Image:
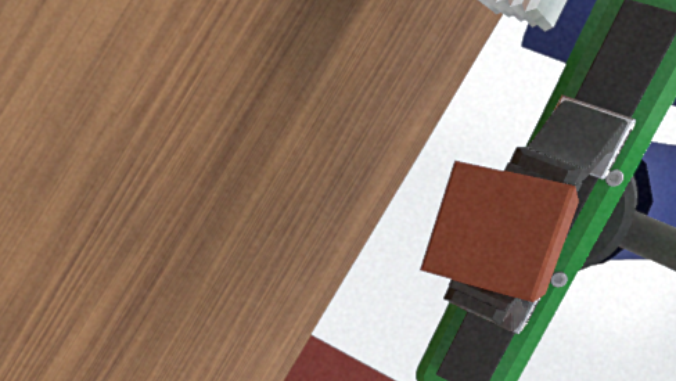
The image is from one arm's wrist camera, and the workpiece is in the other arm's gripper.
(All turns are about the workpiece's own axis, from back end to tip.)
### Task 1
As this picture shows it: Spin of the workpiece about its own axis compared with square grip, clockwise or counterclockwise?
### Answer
Counterclockwise

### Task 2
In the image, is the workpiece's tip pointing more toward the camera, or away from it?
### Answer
Toward

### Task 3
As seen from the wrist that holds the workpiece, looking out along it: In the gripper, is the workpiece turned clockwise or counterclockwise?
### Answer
Clockwise
